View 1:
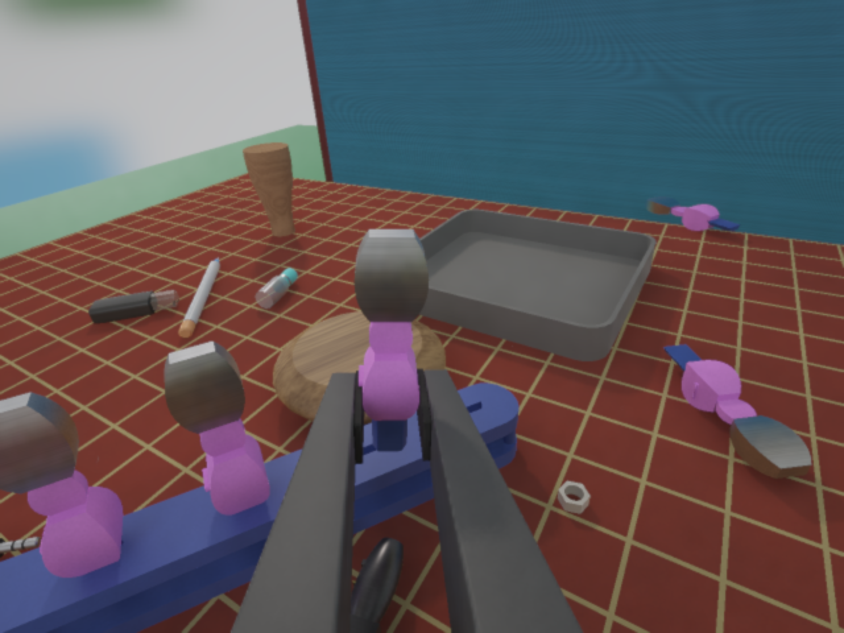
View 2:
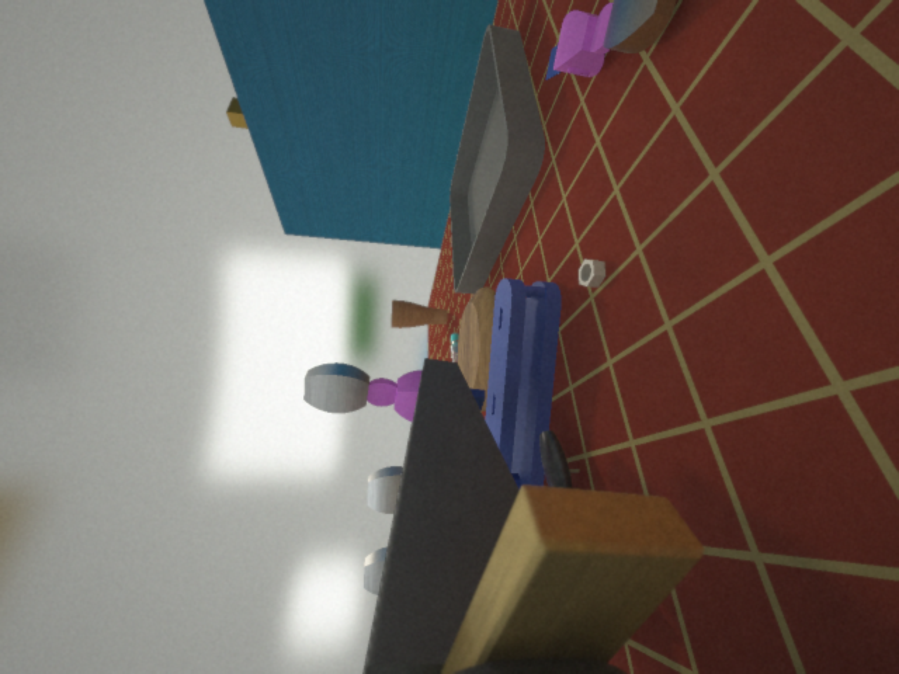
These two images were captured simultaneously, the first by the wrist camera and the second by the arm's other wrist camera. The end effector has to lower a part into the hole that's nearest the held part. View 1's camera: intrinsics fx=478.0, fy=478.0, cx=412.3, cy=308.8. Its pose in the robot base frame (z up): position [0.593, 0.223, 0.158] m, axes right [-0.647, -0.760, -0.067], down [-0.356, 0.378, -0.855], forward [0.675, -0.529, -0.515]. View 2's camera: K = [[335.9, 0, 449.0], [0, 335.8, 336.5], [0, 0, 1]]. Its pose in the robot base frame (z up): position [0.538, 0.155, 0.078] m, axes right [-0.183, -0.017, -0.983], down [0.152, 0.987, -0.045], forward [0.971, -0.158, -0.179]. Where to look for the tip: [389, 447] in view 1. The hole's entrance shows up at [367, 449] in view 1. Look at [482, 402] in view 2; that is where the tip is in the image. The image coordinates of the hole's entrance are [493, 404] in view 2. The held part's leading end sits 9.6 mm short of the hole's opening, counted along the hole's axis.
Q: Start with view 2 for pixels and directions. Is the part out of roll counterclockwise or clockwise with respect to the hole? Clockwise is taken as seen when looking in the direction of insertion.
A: clockwise

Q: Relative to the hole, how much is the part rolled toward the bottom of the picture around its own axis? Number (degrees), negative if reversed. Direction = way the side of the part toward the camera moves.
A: +21

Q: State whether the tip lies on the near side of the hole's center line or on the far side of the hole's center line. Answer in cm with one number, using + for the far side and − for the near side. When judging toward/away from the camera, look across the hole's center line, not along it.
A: -1.26

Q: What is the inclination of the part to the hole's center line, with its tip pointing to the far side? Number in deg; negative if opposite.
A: +3

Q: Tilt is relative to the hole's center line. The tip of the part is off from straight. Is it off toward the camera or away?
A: away
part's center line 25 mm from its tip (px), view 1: [390, 390]
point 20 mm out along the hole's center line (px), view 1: [361, 408]
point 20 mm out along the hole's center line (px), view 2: [455, 404]
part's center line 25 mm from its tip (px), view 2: [429, 397]
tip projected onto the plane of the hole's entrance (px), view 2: [502, 402]
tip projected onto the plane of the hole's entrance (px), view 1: [392, 467]
